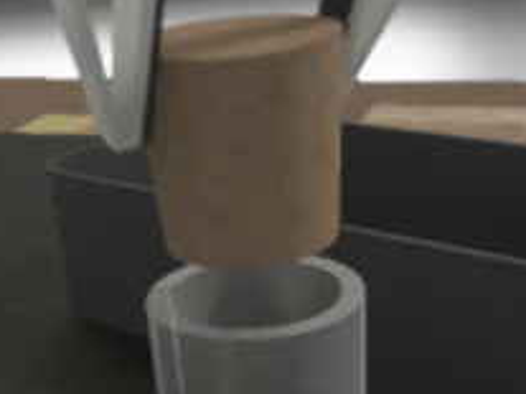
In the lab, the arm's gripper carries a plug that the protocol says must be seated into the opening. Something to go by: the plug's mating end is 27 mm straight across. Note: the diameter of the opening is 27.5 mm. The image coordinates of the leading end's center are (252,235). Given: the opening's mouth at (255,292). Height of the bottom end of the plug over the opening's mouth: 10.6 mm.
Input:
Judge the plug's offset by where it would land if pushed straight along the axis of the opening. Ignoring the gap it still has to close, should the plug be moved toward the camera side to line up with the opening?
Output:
No
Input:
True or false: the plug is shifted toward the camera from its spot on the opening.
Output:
True
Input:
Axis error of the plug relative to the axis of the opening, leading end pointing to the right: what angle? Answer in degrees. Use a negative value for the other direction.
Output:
2
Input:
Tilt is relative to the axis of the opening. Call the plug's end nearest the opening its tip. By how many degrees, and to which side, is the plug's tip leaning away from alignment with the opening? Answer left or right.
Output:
2 degrees, right
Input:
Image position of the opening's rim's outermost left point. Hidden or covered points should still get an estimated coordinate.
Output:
(168,297)
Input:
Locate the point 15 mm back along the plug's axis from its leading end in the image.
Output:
(242,130)
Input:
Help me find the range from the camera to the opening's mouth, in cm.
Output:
15.2 cm
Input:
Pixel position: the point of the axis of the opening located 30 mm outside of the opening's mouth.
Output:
(241,89)
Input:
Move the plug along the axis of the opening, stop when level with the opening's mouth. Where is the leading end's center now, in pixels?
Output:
(256,302)
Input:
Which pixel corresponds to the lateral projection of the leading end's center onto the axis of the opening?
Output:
(251,225)
